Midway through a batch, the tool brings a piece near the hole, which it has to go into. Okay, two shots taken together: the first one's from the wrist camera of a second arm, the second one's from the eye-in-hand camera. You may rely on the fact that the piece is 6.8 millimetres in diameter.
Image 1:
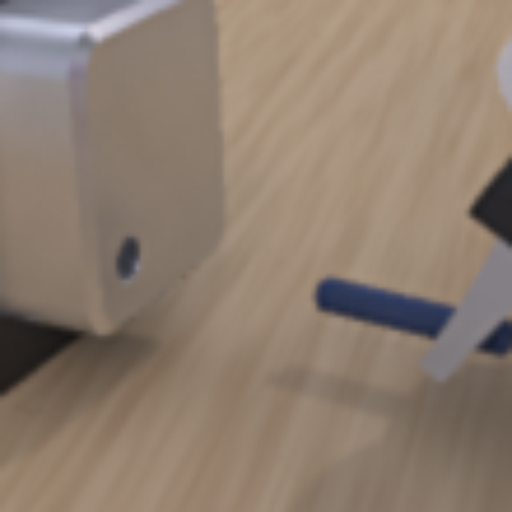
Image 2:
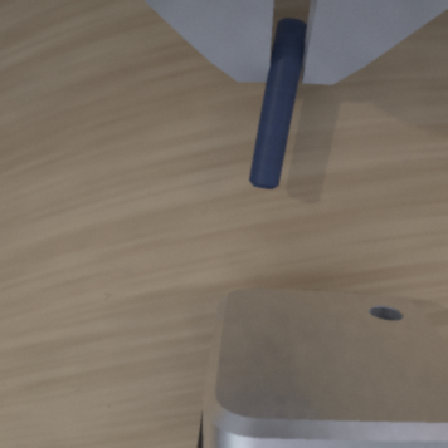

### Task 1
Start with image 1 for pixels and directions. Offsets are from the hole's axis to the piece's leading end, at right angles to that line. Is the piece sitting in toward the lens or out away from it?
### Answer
out

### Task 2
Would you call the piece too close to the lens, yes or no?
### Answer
No

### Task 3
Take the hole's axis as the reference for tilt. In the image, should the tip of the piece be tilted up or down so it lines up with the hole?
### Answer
down

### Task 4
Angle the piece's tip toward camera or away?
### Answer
toward

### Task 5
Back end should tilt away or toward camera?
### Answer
away

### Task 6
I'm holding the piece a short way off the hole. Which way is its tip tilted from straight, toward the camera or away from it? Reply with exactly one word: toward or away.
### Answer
away
